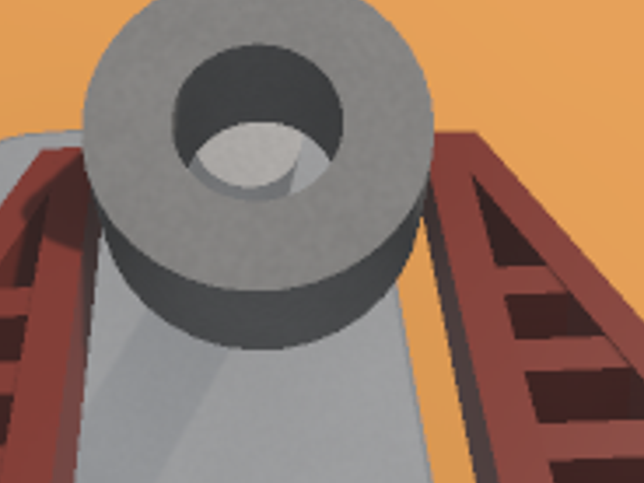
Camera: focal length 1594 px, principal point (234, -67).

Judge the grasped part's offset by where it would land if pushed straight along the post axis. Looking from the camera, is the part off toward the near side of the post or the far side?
Near side
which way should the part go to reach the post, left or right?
left
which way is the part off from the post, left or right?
right
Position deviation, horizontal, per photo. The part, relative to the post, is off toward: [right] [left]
Right
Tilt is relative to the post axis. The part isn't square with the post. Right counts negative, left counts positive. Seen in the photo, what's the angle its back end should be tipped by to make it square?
-6°
